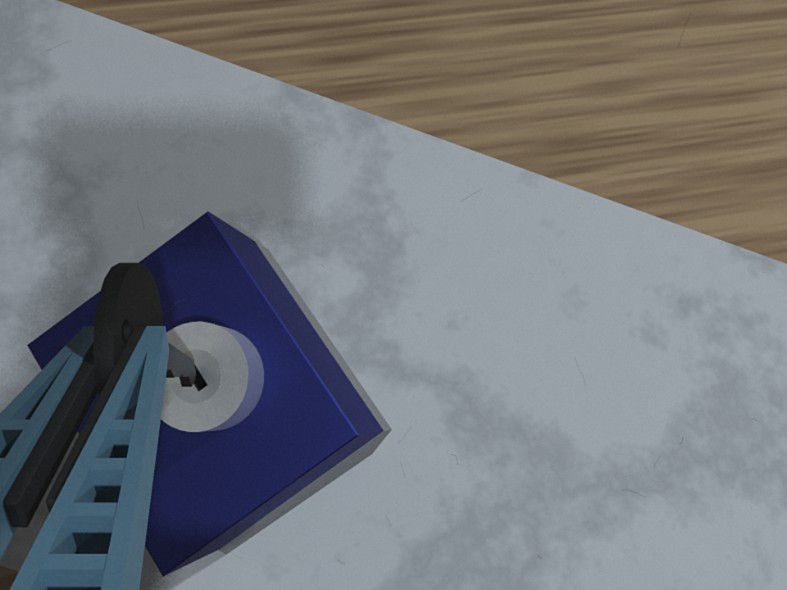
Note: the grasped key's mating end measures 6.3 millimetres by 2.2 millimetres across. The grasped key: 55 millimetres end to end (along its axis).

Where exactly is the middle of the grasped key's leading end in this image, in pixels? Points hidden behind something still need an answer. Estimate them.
[190, 375]
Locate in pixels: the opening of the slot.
[195, 376]
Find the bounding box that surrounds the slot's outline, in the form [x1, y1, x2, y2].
[183, 360, 207, 391]
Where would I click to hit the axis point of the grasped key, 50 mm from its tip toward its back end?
[116, 331]
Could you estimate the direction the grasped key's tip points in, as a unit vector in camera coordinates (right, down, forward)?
[0.00, 0.25, 0.97]
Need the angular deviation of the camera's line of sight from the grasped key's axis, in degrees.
16°
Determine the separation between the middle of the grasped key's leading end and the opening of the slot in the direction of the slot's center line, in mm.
2.3 mm
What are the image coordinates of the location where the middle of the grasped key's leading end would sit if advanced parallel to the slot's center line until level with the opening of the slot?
[195, 375]
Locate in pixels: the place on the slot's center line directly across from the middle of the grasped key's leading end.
[191, 375]
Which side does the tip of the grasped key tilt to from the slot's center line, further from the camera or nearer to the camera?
Further
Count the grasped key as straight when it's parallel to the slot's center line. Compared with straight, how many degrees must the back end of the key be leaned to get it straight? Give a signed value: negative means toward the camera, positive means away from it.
+8°
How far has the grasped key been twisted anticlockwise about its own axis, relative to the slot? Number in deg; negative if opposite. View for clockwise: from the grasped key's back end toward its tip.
-35
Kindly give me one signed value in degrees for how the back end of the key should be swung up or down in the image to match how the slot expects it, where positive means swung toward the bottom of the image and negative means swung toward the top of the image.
+7°
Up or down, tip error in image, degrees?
Down 7°
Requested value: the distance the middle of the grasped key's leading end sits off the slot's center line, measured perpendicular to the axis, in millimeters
0.2 mm
